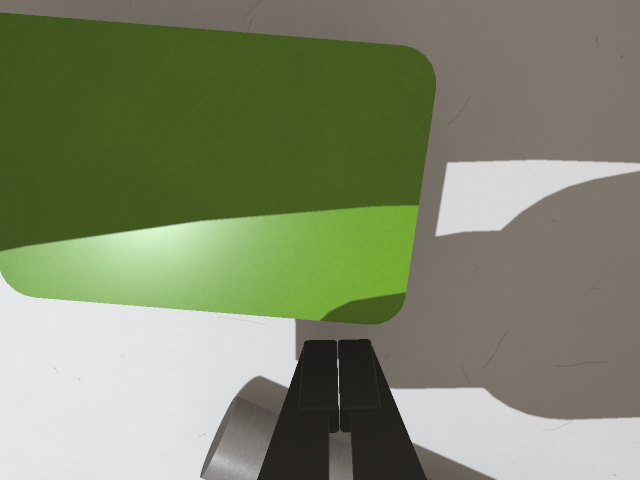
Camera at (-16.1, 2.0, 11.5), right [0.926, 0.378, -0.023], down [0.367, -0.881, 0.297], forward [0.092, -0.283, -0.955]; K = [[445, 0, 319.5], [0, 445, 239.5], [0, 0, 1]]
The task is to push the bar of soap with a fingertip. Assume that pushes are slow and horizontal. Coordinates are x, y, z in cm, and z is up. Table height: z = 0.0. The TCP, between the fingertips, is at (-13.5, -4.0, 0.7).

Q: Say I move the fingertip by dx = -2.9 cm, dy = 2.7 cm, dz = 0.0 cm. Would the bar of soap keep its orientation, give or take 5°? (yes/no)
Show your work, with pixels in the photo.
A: The push goes from (337, 350) to (274, 223).
In the photo, it goes mostly up.
The center of mass is at (217, 173). Projected to the push's height, it's at (223, 169).
The push's line passes right of the center of mass.
Pushing up, right of the center of mass, turns it counterclockwise.
Answer: no

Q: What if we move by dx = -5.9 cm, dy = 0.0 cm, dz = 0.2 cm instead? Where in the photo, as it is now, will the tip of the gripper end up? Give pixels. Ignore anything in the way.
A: (127, 276)
